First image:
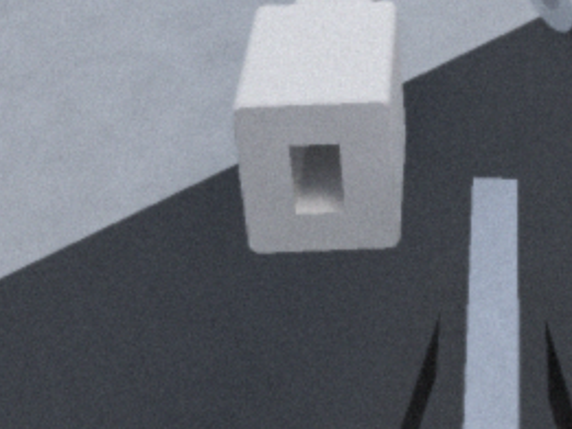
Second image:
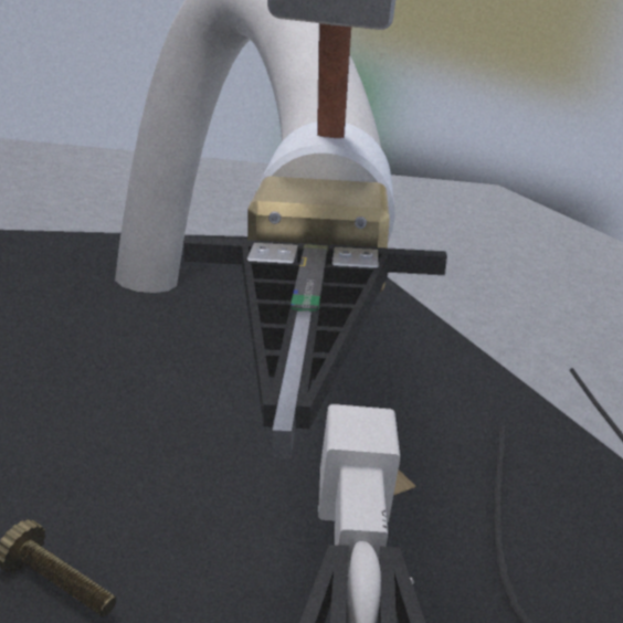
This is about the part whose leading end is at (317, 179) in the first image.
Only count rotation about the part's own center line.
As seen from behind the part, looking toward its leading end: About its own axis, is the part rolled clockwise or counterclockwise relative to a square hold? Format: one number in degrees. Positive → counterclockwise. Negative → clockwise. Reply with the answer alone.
-5
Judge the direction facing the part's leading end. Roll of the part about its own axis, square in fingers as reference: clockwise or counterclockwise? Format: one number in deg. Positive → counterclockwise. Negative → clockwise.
5
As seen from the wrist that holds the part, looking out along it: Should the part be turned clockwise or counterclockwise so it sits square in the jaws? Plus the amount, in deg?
5° counterclockwise
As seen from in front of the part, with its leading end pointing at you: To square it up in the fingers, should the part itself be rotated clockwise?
Yes
